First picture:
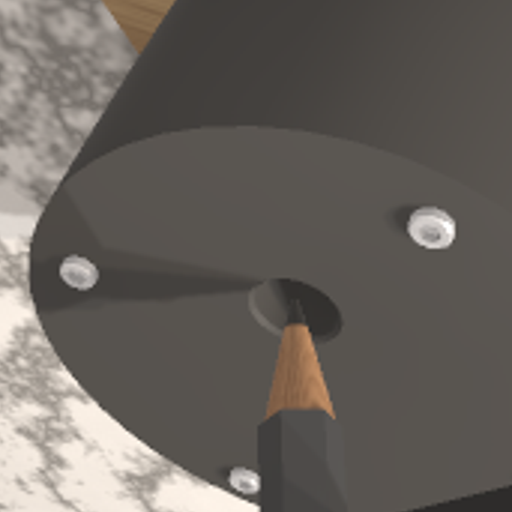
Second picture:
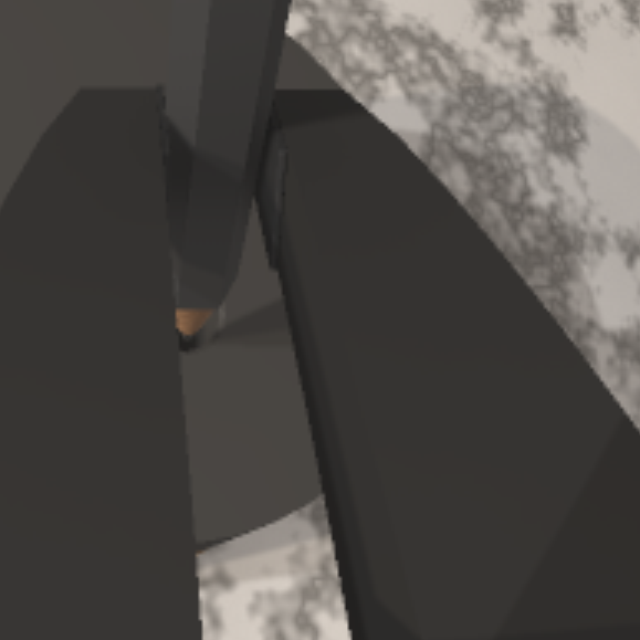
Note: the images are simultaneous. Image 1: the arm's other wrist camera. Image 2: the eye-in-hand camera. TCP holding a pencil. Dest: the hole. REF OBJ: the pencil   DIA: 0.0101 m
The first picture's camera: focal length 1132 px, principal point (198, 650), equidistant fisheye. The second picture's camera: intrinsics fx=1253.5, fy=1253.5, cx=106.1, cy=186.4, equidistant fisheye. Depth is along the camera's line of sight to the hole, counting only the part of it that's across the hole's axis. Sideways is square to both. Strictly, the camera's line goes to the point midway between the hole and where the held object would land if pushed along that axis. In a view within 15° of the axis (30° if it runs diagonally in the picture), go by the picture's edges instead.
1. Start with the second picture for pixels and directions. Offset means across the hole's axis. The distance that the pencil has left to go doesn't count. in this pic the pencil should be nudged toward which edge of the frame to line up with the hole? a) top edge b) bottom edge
a

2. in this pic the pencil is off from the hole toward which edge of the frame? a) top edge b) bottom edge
b

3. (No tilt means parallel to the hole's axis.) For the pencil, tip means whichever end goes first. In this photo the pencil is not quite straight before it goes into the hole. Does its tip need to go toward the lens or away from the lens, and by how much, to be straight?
Toward the lens, 12°

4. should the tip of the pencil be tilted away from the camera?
no

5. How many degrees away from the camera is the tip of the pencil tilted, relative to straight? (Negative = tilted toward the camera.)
12°

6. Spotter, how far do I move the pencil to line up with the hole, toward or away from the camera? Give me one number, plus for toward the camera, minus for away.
-3.4 mm

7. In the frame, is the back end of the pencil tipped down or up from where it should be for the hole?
up
